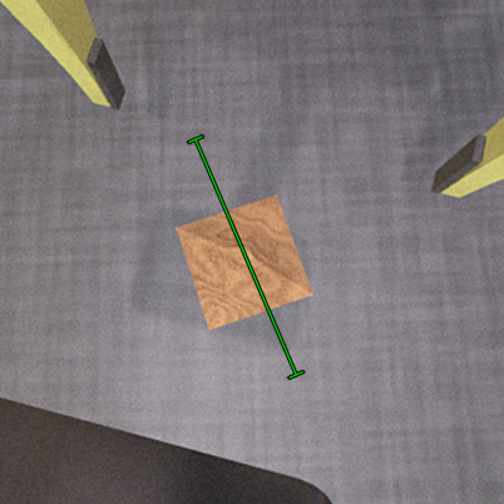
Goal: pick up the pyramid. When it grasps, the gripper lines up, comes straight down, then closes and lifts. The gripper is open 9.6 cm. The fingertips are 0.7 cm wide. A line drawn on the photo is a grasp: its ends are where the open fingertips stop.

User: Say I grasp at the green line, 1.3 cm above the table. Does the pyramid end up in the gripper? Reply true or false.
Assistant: false
